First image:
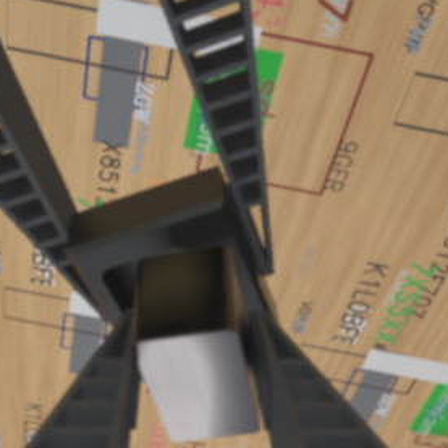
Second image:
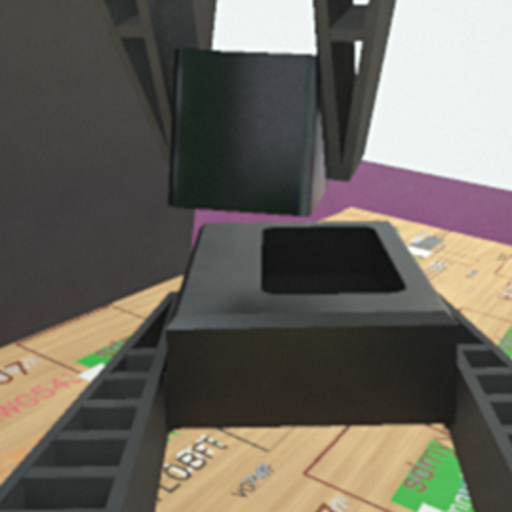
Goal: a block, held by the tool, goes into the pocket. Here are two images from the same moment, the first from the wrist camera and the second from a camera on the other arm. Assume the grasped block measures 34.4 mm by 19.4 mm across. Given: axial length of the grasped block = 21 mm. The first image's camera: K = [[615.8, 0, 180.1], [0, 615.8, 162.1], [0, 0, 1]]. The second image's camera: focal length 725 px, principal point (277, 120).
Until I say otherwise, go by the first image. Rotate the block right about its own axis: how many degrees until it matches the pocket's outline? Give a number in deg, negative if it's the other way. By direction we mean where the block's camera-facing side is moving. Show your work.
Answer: Across its leading end, its midline runs from (155, 311) to (241, 299)
Matched to the pocket, that would run from (157, 315) to (240, 295)
So it's rolled about 9° right
Answer: -9

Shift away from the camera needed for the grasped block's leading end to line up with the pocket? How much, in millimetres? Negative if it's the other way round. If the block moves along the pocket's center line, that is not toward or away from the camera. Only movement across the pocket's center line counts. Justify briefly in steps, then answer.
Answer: The first image: leading end at (198, 305), pocket at (168, 312)
The second image: leading end at (257, 195), pocket at (325, 255)
Let g be the gap along the axis, d the offset away from the first image's camera, and s the offset to the right in the first image
s ≈ 6.9 mm
In the first image it looks -1.3 mm out along the axis: 0.7 g + 0.71 d - 0.02 s = -1.3
In the second image it looks 8.9 mm out along the axis: 0.95 g + 0.3 d + 0.08 s = 8.9
Solving: g = 13.5 mm, d = -15.0 mm
Answer: 15.0

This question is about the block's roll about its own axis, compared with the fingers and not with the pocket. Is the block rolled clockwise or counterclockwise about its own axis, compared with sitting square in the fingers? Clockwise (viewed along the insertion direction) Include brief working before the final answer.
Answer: Across its leading end, its midline runs from (155, 311) to (241, 299)
Square in the fingers, that would run from (154, 305) to (242, 306)
So it's rolled about 13° counterclockwise
Answer: Counterclockwise

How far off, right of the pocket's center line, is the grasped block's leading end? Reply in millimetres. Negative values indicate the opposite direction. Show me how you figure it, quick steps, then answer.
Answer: Leading end at (198, 305), pocket at (168, 312)
Gap along the axis ≈ 13.4 mm
Pushed straight in, it lands at (195, 265)
Its miss has a component of 28.4 px right
Scale that way ≈ 4.08 px/mm
Offset = 28.4 / 4.08 = 7.0 mm
Answer: 7.0

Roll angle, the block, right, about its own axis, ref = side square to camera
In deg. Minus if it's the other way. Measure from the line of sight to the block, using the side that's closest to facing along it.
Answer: -10

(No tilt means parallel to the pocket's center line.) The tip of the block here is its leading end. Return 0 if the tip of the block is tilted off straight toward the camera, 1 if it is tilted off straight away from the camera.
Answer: 0

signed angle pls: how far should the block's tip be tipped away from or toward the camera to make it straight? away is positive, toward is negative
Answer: +6°

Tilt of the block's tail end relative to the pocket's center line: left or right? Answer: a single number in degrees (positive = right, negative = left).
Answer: -2

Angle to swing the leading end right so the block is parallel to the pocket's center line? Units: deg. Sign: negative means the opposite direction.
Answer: -2
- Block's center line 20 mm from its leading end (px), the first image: (200, 386)
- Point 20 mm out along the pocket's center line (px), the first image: (169, 376)
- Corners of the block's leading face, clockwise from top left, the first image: (136, 258), (229, 244), (252, 347), (171, 357)
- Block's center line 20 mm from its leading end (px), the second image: (263, 65)
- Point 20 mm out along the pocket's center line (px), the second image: (324, 140)
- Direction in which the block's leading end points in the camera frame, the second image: [-0.05, 1.00, 0.03]
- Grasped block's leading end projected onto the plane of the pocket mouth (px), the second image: (258, 279)

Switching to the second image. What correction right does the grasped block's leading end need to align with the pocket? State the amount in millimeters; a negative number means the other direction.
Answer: 10.9
